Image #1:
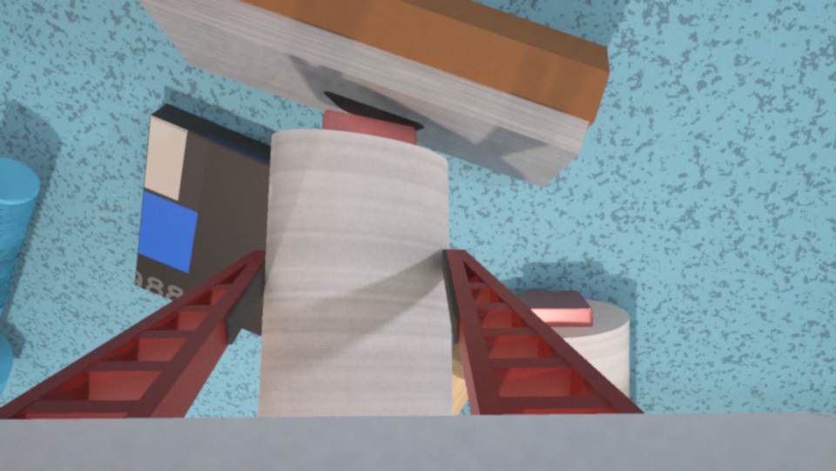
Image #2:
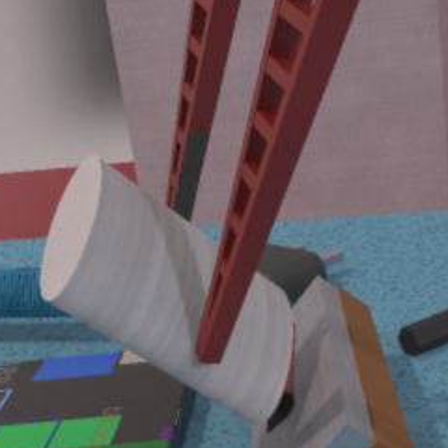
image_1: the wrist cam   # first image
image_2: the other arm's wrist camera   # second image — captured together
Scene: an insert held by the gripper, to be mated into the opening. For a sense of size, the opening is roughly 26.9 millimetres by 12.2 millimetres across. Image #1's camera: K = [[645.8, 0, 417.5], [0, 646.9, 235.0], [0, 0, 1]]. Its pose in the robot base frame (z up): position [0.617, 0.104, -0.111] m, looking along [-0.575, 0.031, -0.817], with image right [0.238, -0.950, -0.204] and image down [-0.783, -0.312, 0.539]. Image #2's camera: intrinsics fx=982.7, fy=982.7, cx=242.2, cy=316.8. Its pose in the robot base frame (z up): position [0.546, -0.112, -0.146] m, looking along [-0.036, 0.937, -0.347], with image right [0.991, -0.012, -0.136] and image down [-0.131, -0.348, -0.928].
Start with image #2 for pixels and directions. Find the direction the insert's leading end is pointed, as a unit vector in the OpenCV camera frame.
[0.70, 0.48, 0.53]
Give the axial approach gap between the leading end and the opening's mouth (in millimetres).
6 mm
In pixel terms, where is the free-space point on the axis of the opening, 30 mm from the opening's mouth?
[188, 343]
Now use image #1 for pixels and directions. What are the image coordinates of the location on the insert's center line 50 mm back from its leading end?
[362, 336]
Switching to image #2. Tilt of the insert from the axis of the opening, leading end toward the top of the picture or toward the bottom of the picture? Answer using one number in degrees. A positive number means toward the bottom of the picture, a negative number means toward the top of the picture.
-0.4
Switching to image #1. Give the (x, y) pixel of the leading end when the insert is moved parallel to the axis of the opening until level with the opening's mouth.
[373, 102]
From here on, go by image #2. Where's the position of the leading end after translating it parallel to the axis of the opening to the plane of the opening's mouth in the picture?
[301, 376]
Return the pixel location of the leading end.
[282, 364]
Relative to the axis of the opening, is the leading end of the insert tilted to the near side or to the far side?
Far side
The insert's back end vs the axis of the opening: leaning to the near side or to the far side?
Near side
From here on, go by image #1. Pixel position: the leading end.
[364, 125]
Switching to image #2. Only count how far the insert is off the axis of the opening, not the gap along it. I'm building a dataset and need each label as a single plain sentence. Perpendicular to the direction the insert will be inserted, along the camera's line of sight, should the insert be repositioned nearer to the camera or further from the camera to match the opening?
It should be repositioned further from the camera.
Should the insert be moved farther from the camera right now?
Yes
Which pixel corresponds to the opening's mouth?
[279, 402]
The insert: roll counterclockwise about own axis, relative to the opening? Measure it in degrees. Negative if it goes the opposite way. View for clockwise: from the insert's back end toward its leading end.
-25.4
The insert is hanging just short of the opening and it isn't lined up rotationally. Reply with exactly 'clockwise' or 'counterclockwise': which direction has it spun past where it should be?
clockwise
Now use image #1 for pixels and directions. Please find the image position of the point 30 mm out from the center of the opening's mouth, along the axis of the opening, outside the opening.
[333, 224]
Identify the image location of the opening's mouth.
[374, 114]
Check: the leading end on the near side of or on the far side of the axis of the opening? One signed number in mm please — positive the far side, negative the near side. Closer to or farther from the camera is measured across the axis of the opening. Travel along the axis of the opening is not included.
-10
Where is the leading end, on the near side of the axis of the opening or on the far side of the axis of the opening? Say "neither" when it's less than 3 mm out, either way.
Near side
